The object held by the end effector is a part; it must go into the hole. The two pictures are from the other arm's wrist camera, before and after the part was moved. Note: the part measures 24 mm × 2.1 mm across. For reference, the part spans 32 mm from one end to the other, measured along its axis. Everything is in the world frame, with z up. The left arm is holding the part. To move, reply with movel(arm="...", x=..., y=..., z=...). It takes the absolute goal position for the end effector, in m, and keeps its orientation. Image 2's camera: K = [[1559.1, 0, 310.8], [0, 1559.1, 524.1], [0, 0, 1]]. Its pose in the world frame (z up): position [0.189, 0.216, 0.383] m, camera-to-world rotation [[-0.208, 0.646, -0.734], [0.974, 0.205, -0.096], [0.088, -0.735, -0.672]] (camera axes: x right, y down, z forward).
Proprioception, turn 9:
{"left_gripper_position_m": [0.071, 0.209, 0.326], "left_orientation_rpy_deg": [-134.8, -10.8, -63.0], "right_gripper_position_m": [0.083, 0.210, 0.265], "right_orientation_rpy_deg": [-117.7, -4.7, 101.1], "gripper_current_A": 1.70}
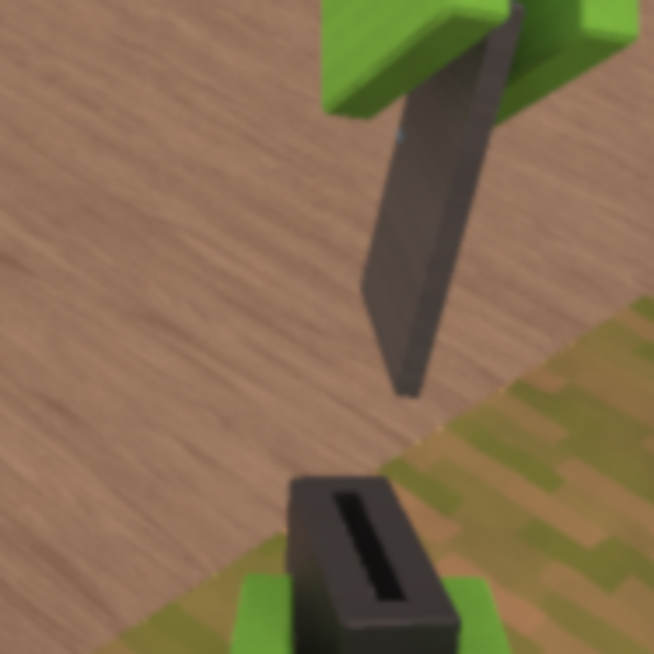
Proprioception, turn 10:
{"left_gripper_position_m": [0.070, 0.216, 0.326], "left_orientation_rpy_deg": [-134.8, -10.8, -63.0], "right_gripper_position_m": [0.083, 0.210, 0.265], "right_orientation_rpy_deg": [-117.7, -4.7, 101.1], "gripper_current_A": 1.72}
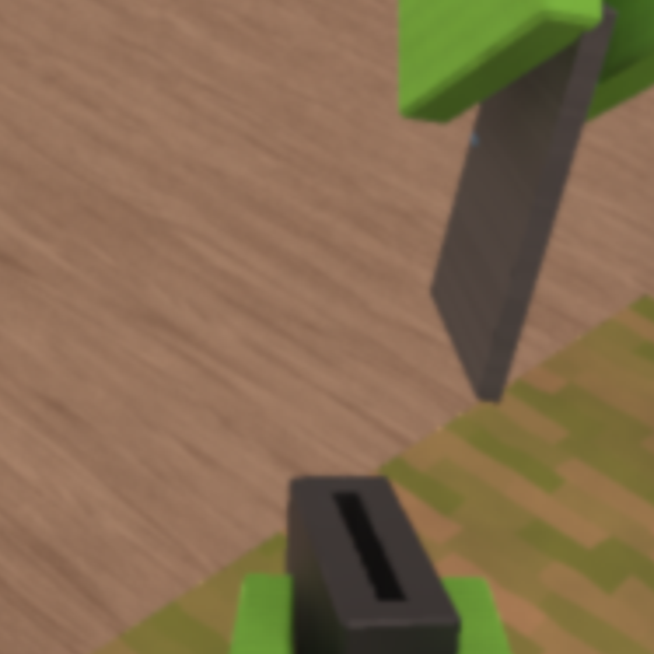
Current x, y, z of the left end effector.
[0.070, 0.216, 0.326]
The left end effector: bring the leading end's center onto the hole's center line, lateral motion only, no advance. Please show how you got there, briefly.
Now at [0.070, 0.216, 0.326]
Move by [0.003, -0.007, 0.000]
x: 0.070 + 0.003 = 0.073
y: 0.216 - 0.007 = 0.209
z: 0.326 + 0.000 = 0.326
So: movel(arm="left", x=0.073, y=0.209, z=0.326)
